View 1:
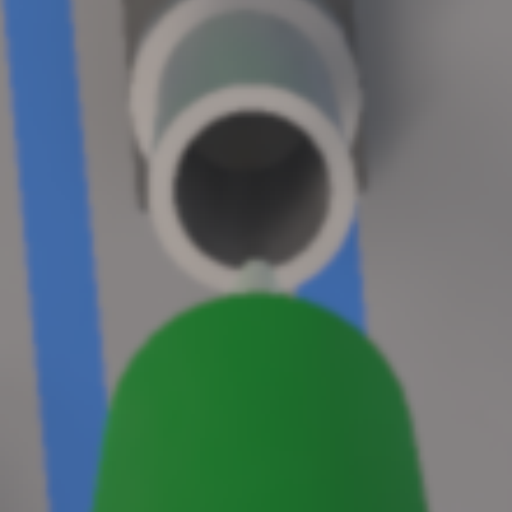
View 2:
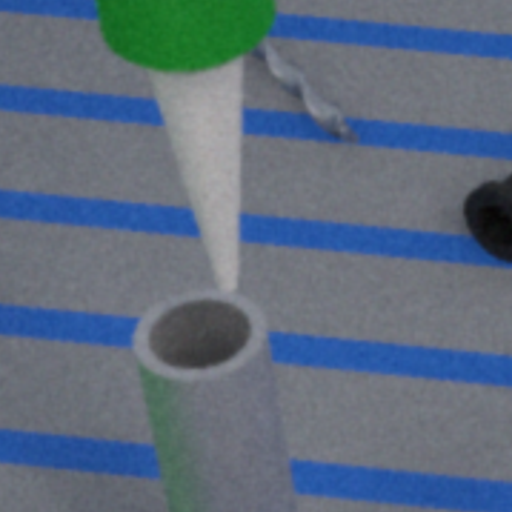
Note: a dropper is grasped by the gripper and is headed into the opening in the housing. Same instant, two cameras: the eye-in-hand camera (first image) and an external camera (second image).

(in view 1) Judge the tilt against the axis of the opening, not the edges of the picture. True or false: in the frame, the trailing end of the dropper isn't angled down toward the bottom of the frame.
False
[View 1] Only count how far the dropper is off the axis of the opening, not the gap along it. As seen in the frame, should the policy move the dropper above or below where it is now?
Above
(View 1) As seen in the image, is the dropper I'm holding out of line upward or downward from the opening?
downward
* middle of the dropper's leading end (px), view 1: (256, 275)
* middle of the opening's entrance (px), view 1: (251, 190)
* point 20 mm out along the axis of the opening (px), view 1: (257, 264)
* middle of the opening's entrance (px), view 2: (199, 334)
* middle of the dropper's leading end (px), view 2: (227, 285)
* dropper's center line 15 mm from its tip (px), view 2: (210, 166)
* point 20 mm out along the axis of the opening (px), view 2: (169, 176)
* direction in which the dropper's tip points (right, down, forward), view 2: [0.05, 0.71, 0.70]
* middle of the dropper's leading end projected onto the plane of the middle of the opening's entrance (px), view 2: (236, 336)
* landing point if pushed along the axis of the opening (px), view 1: (254, 250)
